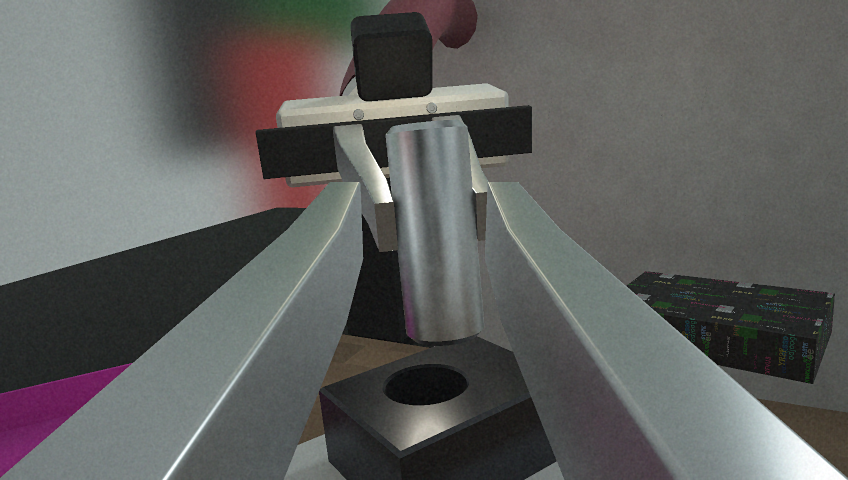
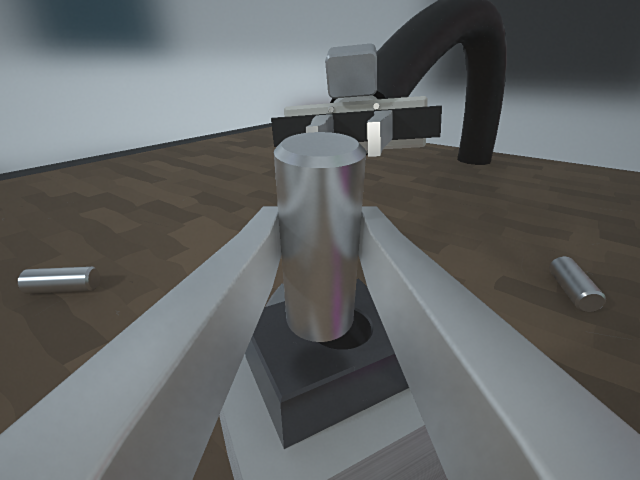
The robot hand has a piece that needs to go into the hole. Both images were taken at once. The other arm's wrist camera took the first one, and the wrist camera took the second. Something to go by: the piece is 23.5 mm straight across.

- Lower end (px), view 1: (445, 335)
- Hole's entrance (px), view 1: (425, 383)
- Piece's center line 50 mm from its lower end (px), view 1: (429, 168)
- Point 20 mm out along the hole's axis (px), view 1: (419, 318)
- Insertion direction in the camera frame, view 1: [0.09, 0.97, 0.23]
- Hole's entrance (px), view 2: (340, 325)
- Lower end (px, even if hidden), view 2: (319, 319)
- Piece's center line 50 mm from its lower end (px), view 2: (320, 189)
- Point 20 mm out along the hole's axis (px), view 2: (342, 282)
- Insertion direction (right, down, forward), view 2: [0.00, 0.88, 0.47]
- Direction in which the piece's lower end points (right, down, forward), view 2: [0.00, 0.84, 0.55]
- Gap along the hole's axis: 10.4 mm
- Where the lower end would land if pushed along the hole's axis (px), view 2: (319, 341)
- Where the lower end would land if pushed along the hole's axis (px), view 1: (448, 366)

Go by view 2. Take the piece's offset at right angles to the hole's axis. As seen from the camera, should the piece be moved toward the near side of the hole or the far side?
far

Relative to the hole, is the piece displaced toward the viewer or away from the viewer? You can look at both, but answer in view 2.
Toward the viewer

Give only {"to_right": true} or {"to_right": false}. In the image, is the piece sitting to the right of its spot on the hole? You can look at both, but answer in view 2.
{"to_right": false}

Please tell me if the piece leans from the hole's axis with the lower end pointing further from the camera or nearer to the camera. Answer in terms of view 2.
Further

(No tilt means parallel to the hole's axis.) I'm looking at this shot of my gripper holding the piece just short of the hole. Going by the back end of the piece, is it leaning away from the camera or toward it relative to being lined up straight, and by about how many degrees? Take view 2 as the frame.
Toward the camera, 5°

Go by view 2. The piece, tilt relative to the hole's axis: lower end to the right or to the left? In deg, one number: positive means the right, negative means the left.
0

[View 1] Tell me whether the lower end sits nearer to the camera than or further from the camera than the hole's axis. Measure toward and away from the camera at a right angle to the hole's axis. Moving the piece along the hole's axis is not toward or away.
Further
